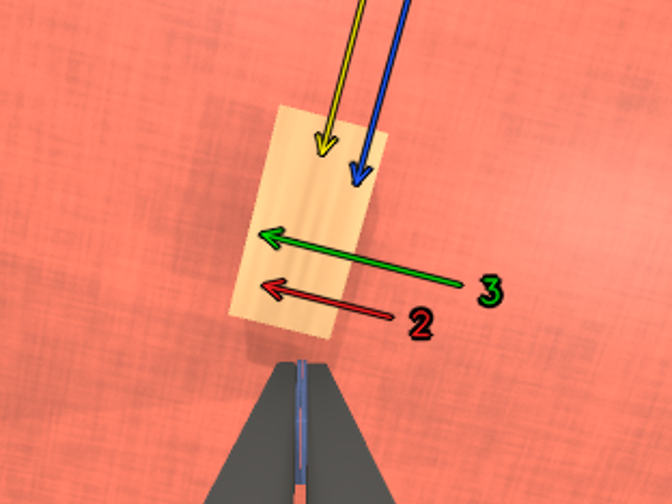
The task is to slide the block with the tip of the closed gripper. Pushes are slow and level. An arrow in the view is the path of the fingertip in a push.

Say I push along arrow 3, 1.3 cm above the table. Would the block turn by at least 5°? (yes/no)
yes

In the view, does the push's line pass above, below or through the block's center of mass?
Below it

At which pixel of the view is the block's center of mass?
(305, 218)

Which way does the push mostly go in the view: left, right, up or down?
left

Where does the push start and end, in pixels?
From (460, 285) to (262, 234)
